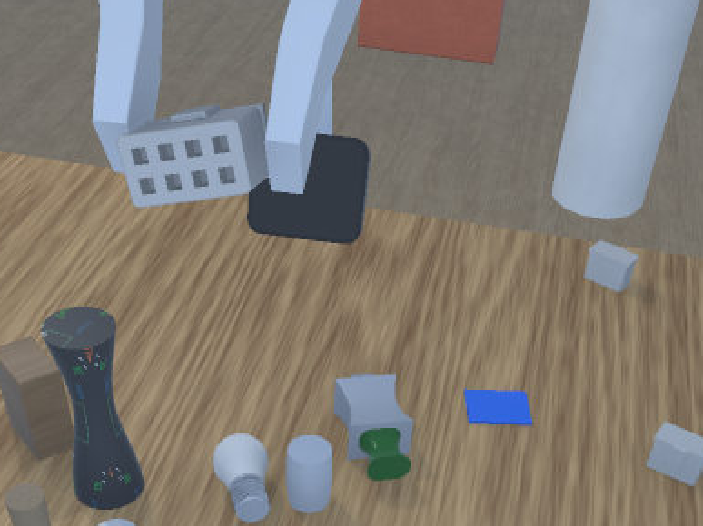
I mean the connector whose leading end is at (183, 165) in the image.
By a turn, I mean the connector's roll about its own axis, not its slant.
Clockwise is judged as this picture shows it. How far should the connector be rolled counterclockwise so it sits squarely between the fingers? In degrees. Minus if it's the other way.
-15
